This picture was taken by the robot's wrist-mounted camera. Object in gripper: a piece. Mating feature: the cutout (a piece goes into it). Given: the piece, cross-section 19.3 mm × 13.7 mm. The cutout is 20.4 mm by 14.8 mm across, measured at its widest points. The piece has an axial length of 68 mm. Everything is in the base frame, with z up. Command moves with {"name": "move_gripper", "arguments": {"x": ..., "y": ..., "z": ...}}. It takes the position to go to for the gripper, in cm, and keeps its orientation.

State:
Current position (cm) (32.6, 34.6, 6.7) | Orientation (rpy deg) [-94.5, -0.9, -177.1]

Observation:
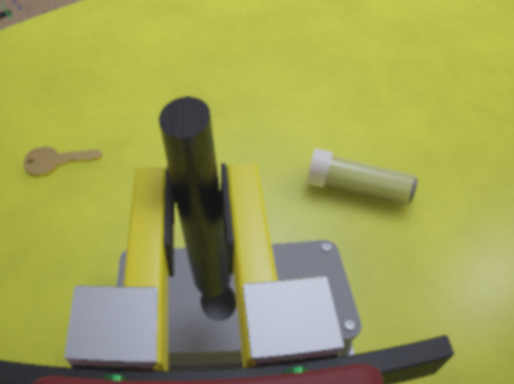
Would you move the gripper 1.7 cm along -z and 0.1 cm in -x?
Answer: {"name": "move_gripper", "arguments": {"x": 32.5, "y": 34.6, "z": 5.0}}
